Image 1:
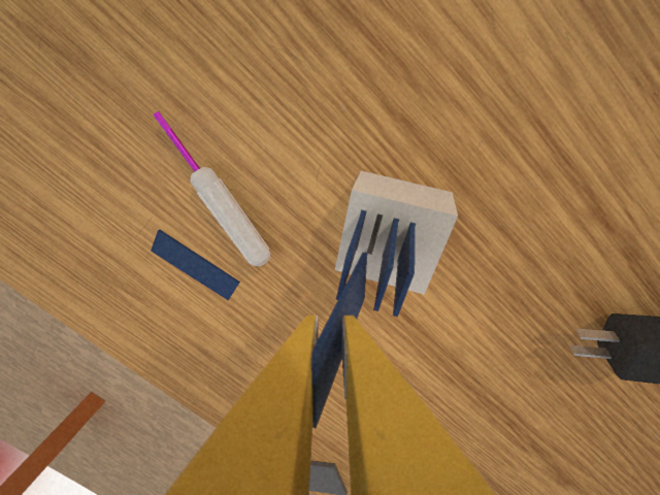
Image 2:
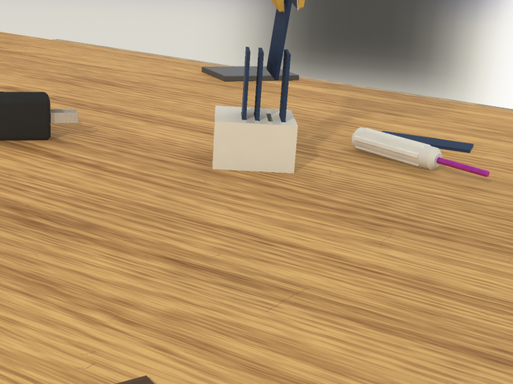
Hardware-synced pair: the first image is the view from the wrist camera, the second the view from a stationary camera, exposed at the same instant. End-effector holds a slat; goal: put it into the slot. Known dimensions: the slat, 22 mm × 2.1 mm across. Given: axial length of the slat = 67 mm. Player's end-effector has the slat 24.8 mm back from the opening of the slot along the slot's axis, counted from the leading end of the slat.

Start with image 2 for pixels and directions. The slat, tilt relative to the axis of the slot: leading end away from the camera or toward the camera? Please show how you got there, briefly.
If it were straight, the slat would be seen about 81° from end-on
It's seen about 74° from end-on
Its back end leans 81 - 74 = 7° toward the camera, so its leading end points away from the camera
=> away

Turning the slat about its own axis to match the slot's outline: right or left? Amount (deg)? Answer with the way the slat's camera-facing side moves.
11° left

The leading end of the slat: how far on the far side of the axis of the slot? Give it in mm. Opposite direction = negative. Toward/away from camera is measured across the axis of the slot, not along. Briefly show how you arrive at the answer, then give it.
Image 2: leading end at (272, 74), slot at (269, 117)
Image 1: leading end at (363, 275), slot at (374, 235)
Let g be the gap along the axis, d the offset away from image 2's camera, and s the offset to the right in image 2
s ≈ -0.3 mm
In image 2 it looks 25.6 mm out along the axis: 0.98 g + 0.21 d = 25.6
In image 1 it looks 17.9 mm out along the axis: 0.48 g + 0.87 d - 0.09 s = 17.9
Solving: g = 24.6 mm, d = 7.0 mm
=> 7.0

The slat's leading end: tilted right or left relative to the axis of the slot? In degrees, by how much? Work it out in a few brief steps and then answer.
Leading end at (272, 74)
30 mm back along its center line: (280, 25)
If it were straight, that would be at (275, 24)
The difference has a component of 4.8 px right
At about 1.7 px/mm, that's 4.8 / 1.7 = 2.8 mm
Its back end leans asin(2.8 / 30) = 5° that way, so its leading end points left
=> 5° left
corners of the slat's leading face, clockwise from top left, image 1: (362, 251), (367, 252), (365, 297), (360, 296)
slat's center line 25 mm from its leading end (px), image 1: (350, 306)
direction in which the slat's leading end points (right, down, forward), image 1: [0.29, -0.37, 0.88]
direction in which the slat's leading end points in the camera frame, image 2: [-0.16, 0.90, 0.41]
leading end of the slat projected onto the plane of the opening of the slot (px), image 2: (269, 115)
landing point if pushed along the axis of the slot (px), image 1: (370, 246)

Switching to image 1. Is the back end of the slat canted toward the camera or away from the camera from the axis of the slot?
toward

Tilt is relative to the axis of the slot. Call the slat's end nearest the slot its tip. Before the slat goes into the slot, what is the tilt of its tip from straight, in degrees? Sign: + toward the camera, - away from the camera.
-7°
